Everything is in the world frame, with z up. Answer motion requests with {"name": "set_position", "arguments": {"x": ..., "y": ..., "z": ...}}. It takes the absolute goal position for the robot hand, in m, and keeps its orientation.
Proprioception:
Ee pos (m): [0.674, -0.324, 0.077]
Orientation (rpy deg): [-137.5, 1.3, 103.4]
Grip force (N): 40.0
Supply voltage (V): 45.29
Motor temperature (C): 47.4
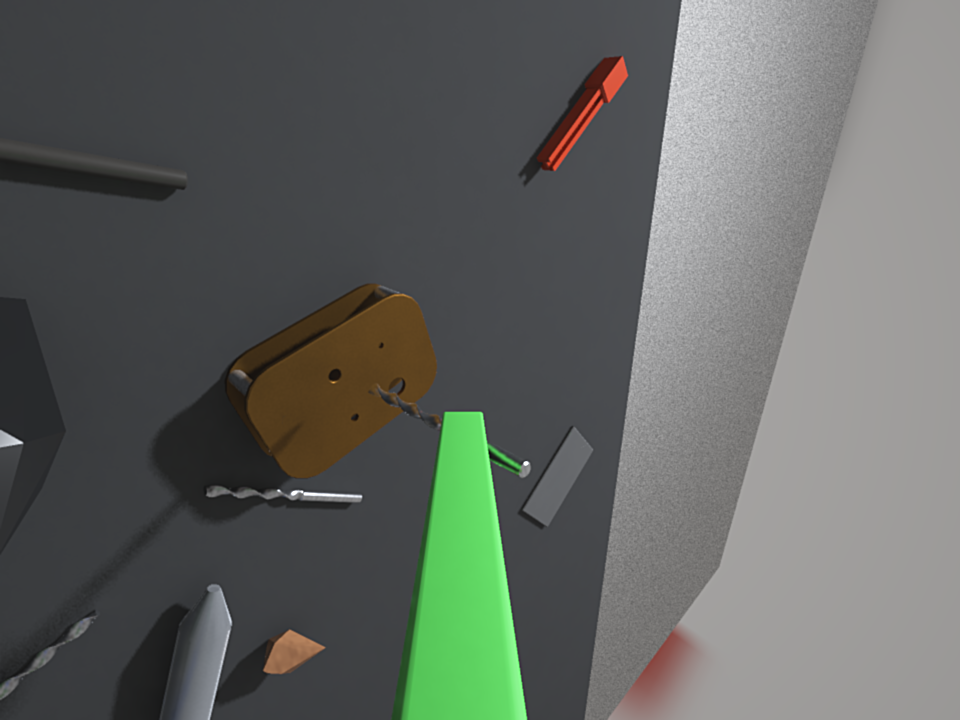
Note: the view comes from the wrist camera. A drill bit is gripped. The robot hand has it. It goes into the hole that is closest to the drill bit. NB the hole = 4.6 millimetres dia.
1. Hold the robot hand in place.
{"name": "set_position", "arguments": {"x": 0.674, "y": -0.324, "z": 0.077}}
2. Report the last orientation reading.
[-137.5, 1.3, 103.4]
